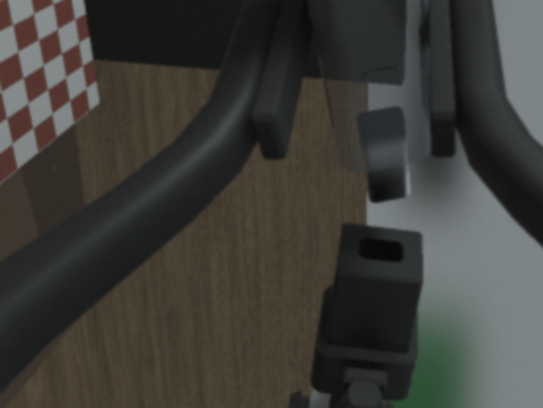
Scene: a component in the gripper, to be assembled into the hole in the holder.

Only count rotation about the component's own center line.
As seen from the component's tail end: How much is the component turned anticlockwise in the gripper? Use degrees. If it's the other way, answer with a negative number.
+12
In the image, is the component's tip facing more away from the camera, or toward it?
Away
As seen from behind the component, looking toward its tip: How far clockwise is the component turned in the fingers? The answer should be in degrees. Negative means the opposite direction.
-12
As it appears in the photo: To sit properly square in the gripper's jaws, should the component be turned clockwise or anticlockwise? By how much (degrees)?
Clockwise, 12°
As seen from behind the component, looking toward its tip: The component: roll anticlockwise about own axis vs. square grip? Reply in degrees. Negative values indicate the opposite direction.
+12
